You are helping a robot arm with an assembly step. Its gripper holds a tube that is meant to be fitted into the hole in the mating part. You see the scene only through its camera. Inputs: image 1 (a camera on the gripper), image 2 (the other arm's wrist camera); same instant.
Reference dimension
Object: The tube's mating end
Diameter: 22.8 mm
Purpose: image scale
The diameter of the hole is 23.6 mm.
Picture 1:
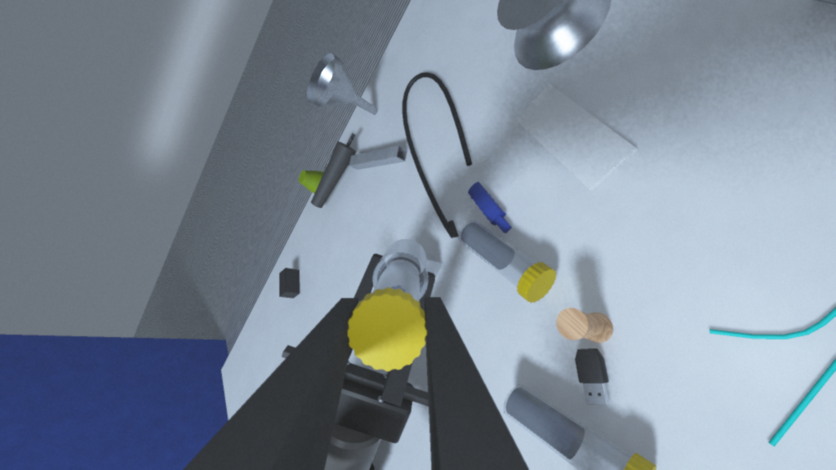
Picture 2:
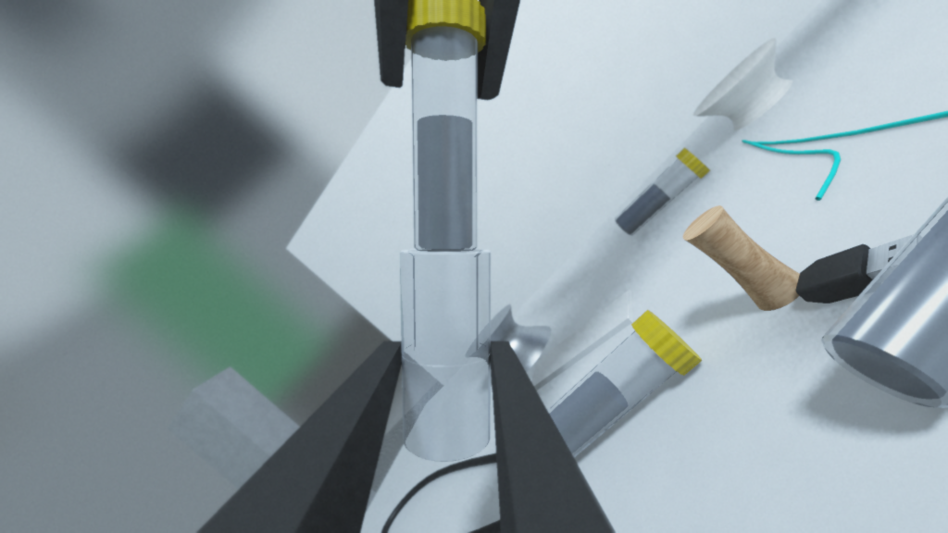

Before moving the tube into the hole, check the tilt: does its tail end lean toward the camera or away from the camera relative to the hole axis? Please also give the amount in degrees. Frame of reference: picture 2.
Away, 0.1°
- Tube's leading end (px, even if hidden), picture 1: (400, 280)
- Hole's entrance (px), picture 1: (400, 280)
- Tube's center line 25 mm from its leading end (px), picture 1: (397, 291)
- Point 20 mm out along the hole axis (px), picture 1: (398, 288)
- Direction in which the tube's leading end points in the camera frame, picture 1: [0.01, -0.10, 0.99]
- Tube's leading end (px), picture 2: (445, 250)
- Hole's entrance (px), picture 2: (445, 250)
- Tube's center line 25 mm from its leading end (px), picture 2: (445, 180)
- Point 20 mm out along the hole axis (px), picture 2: (445, 194)
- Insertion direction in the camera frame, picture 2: [0.00, 1.00, 0.09]
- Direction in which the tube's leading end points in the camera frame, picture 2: [0.00, 1.00, 0.09]
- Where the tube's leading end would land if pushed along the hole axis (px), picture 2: (445, 250)
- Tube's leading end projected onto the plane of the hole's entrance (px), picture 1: (400, 280)
